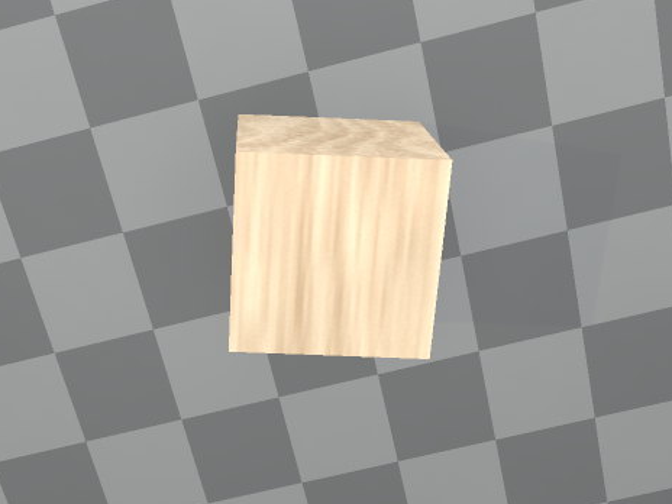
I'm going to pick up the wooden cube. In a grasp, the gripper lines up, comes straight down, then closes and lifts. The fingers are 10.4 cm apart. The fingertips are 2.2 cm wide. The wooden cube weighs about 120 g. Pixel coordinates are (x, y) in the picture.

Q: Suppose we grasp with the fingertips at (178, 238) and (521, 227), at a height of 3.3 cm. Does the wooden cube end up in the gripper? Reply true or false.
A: true
